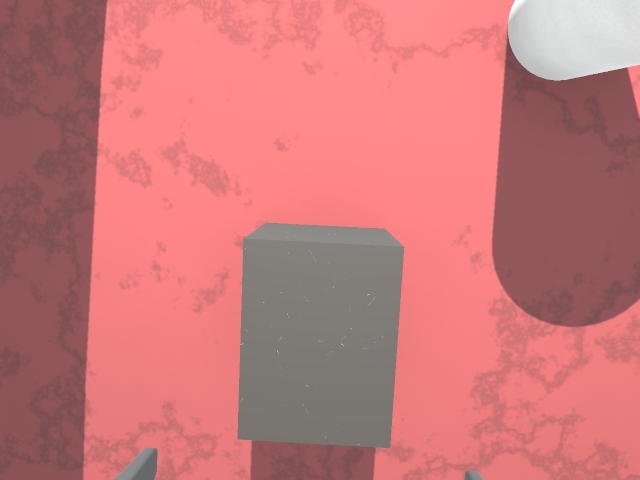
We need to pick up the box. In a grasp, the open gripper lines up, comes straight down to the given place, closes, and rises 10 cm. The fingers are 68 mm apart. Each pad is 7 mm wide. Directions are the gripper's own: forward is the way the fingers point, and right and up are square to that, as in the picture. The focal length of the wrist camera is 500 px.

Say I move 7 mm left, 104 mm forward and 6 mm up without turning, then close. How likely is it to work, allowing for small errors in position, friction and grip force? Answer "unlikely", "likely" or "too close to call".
too close to call

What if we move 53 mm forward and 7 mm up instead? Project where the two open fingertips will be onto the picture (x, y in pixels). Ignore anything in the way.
[214, 350] and [422, 364]

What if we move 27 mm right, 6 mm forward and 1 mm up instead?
[279, 452] and [574, 474]
